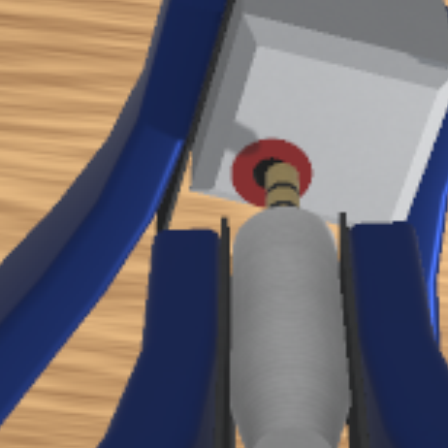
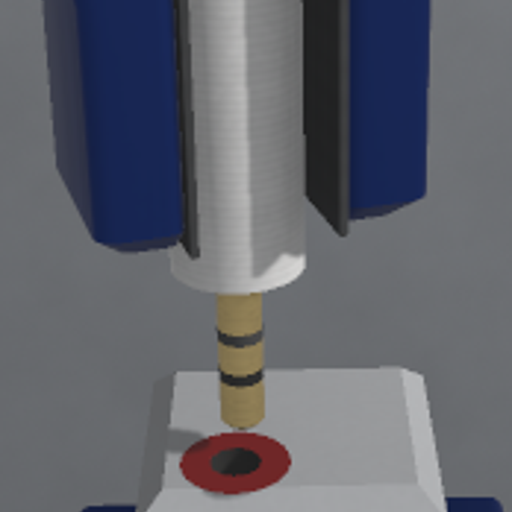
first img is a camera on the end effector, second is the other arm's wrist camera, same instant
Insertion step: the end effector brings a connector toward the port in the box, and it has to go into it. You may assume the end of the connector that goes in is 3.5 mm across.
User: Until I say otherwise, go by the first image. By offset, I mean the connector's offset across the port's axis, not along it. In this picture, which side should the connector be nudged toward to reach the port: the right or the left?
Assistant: It should be nudged toward the left.
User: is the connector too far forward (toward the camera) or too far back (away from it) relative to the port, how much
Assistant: too far forward, 1 mm
